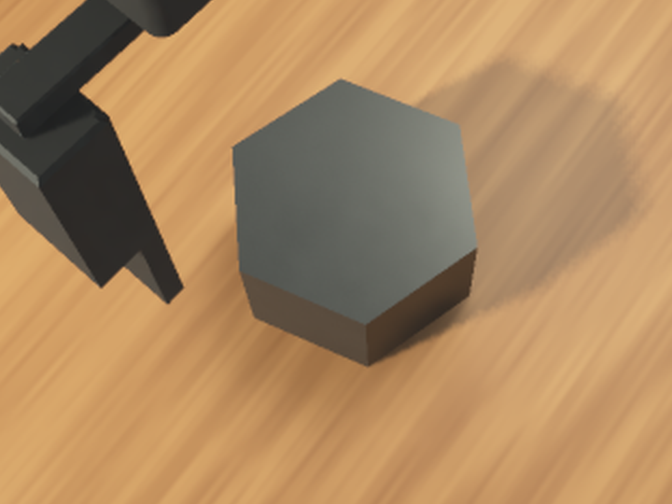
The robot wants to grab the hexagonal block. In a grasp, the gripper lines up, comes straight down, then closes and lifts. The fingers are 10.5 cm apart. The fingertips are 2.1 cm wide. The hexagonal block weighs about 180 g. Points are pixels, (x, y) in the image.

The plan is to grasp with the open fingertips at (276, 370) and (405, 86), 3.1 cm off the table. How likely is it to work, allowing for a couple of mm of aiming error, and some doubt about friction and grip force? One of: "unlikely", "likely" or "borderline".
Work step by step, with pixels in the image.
Way in: clear.
The fingers overlap it by 1.4 cm from their tips.
Width at the pads: 7.1 cm
Once gripped, the pads press on it head-on.
Weight: about 180 g
Center of mass: (354, 223), 0.2 cm horizontally from the middle of where it's gripped
The pads can hold that.
Answer: likely
